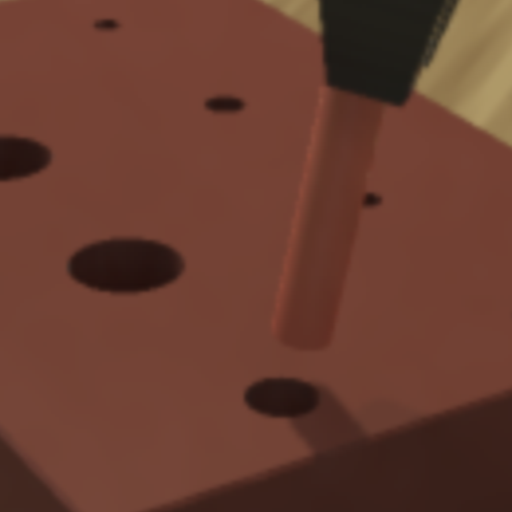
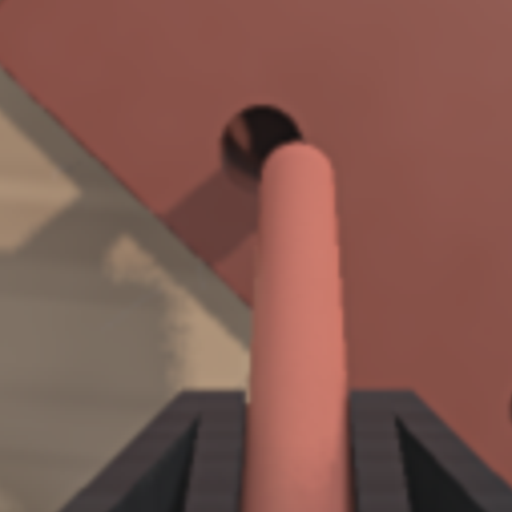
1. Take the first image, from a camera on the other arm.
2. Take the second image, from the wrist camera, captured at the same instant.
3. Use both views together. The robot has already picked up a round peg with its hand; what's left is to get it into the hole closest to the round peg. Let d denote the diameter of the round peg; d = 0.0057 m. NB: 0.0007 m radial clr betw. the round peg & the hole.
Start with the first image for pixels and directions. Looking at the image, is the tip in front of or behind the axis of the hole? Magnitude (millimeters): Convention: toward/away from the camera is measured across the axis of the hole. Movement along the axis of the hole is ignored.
behind, 3 mm
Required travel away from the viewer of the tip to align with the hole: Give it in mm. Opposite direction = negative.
-3
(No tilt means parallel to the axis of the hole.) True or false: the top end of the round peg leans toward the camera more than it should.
True
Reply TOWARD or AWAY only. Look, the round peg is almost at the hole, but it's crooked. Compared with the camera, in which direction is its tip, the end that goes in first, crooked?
AWAY
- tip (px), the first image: (301, 333)
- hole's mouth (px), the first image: (282, 397)
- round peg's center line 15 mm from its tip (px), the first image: (332, 193)
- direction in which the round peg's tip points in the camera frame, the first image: [-0.17, 0.86, 0.49]
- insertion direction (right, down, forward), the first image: [-0.01, 0.89, 0.46]
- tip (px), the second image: (297, 179)
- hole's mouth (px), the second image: (261, 149)
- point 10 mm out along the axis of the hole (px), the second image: (256, 186)
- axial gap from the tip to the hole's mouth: 5 mm
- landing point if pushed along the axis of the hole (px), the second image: (297, 160)
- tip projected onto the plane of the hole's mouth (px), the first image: (300, 382)
